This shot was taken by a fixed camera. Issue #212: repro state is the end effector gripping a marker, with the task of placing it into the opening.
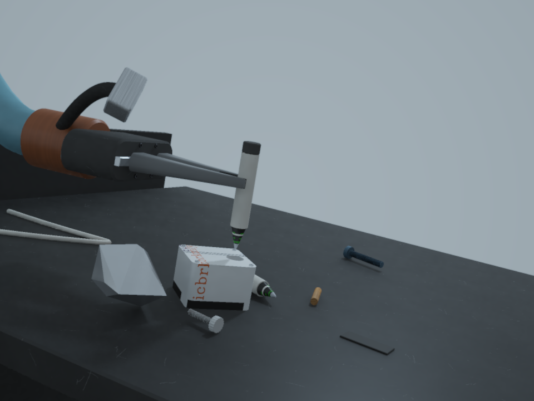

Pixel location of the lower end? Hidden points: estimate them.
x=235, y=248

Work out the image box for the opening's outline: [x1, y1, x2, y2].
[226, 255, 244, 260]

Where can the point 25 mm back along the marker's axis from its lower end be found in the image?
x=239, y=225

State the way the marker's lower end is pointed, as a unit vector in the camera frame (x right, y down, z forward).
[-0.16, 0.97, 0.19]

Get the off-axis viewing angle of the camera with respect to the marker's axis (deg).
74

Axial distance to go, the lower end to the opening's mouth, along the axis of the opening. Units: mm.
10 mm

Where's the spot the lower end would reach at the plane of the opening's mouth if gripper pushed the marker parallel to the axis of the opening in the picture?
x=233, y=257

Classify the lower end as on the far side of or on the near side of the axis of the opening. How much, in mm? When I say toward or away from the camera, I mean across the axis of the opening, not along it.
Hard to tell from this view: somewhere between 5 mm to the near side and 12 mm to the far side. I'd look again from closer, or from another side.

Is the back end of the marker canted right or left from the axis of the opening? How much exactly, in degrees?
1° left

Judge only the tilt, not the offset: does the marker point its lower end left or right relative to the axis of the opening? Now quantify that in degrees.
1° right

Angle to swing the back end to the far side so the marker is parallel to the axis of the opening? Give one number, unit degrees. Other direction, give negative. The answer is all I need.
+2
